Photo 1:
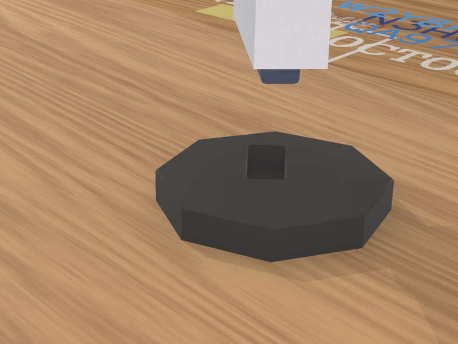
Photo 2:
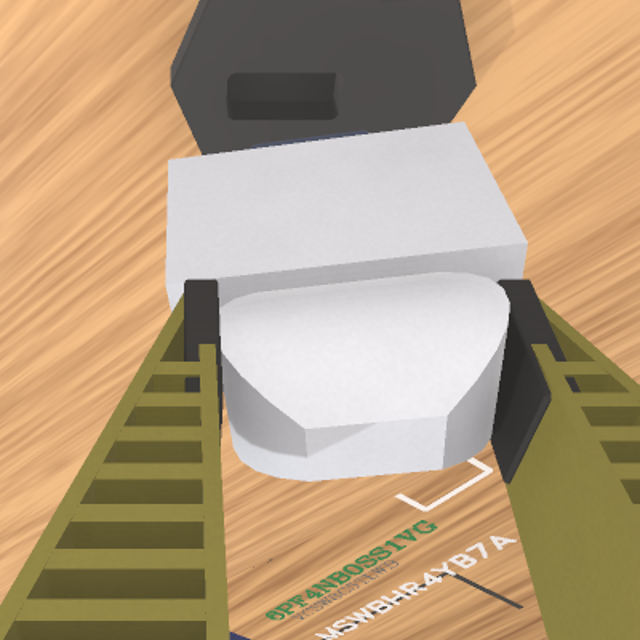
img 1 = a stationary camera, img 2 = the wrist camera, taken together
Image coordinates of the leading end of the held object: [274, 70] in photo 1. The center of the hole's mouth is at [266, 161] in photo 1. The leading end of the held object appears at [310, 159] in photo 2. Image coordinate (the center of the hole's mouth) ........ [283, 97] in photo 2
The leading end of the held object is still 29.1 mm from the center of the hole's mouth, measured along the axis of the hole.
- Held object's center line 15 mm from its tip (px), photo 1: [277, 18]
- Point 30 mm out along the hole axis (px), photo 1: [269, 64]
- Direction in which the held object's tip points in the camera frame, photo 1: [-0.02, 0.92, 0.40]
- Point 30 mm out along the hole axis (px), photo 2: [298, 168]
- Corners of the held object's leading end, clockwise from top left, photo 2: [249, 145], [369, 129], [369, 172], [254, 187]
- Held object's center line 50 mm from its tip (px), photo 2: [349, 332]
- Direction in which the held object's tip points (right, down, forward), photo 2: [0.00, -0.65, 0.76]
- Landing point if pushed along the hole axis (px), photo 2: [295, 90]
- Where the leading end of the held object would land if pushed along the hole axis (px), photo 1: [271, 164]
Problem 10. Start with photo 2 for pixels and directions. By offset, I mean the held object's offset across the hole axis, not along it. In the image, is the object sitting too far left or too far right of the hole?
Right
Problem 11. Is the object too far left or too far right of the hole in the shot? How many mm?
Right, 3 mm
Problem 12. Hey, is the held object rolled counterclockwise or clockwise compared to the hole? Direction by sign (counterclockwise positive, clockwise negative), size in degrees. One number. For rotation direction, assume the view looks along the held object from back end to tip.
8.5
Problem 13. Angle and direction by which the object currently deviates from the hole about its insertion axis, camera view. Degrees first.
8.5° counterclockwise
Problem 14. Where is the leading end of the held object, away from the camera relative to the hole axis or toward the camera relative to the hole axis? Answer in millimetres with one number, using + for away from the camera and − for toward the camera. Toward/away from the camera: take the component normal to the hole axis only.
-1
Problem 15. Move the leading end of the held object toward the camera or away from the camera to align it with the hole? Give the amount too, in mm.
Away, 1 mm
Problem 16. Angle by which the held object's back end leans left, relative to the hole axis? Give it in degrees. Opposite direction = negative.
0.0
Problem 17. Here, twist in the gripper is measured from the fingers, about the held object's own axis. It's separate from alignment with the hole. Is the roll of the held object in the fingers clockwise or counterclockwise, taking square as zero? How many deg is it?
Counterclockwise, 8.5 degrees
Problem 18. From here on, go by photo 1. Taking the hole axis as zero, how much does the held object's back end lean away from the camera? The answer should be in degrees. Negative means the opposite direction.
0.0
